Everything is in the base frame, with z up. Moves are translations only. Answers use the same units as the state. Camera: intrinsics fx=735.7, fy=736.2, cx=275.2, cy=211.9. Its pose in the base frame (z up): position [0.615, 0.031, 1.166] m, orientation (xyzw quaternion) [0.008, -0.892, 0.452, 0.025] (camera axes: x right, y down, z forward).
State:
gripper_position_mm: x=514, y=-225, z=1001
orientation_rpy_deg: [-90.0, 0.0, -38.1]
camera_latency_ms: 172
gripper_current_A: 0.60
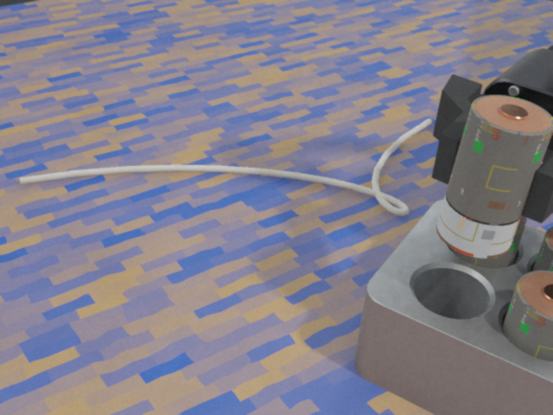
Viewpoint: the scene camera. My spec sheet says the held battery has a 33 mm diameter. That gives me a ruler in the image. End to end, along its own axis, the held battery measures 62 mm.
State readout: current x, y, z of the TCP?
x=514, y=-225, z=1001
